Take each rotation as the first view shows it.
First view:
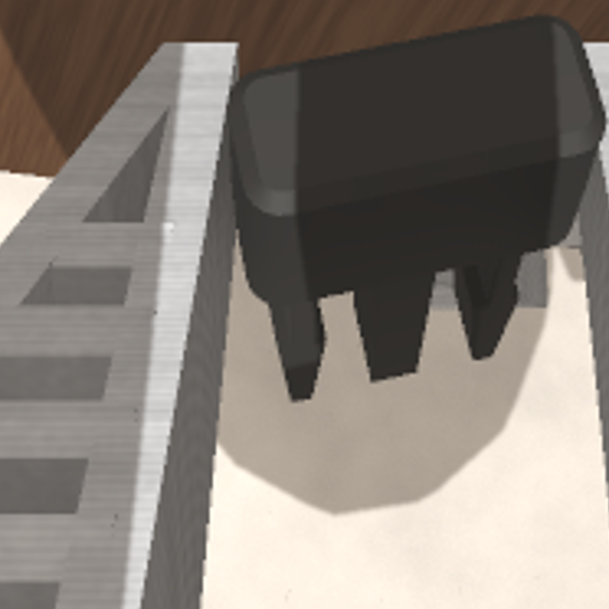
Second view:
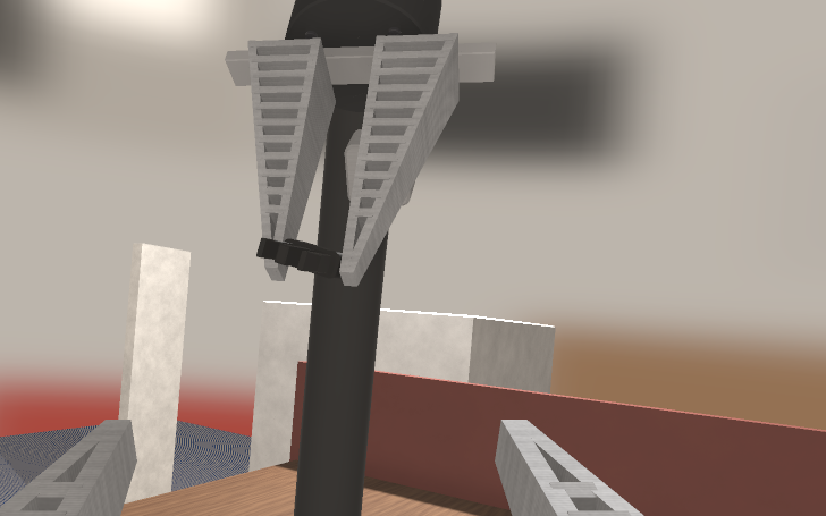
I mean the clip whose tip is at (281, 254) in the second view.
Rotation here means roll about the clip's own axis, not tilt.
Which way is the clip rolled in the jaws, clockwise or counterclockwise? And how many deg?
14° counterclockwise
